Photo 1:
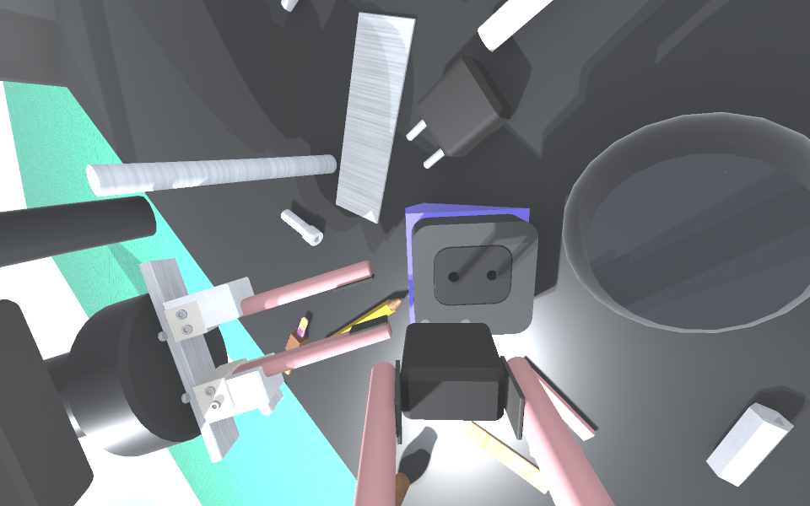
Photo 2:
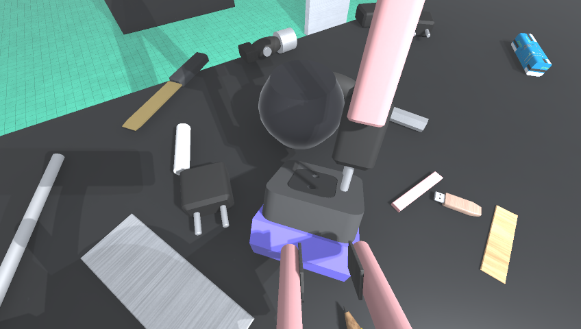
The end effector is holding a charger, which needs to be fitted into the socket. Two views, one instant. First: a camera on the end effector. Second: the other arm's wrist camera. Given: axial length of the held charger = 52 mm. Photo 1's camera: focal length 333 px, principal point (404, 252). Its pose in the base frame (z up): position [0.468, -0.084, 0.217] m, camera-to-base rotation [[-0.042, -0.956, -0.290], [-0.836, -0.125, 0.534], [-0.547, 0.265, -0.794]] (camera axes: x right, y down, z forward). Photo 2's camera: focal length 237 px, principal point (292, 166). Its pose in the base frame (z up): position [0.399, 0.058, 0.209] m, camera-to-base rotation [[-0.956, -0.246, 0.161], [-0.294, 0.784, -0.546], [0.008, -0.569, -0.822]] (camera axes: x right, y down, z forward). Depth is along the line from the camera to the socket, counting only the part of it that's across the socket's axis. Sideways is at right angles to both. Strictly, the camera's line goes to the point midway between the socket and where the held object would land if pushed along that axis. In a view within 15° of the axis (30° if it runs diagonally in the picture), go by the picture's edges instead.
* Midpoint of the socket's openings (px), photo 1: (472, 276)
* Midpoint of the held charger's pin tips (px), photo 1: (445, 323)
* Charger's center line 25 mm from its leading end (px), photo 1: (448, 353)
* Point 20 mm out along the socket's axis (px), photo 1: (482, 292)
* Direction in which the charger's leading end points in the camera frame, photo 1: [0.07, -0.29, 0.96]
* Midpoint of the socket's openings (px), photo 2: (313, 181)
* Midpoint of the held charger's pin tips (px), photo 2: (344, 182)
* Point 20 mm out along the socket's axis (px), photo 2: (320, 153)
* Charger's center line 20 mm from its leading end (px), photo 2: (353, 150)
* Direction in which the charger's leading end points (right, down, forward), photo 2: [-0.15, 0.88, 0.45]
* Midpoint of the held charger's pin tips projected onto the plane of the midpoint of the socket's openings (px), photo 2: (339, 199)
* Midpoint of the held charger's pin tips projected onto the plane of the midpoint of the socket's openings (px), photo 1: (442, 311)
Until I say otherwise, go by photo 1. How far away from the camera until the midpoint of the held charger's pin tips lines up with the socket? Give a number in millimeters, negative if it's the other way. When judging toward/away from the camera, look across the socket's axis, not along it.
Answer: -12.4
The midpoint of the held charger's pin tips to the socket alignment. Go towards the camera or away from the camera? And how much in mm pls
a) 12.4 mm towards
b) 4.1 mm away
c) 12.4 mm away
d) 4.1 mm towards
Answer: a
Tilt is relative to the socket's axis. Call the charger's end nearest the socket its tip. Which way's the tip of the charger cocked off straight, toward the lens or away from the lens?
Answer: Away
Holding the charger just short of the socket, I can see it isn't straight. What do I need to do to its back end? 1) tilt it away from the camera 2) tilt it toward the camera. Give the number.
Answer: 1
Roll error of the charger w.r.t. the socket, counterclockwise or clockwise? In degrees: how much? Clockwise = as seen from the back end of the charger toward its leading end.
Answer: 0°
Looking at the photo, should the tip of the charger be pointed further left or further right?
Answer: It should be pointed further left.
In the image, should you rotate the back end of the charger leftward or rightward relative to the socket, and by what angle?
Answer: Rightward, 4°
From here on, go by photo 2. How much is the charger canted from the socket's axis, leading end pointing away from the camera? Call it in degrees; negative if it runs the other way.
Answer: 5
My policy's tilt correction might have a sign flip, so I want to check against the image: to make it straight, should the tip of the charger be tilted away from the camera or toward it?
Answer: The tip should be tilted toward the camera.
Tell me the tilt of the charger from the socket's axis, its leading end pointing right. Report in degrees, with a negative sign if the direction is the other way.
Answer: 0
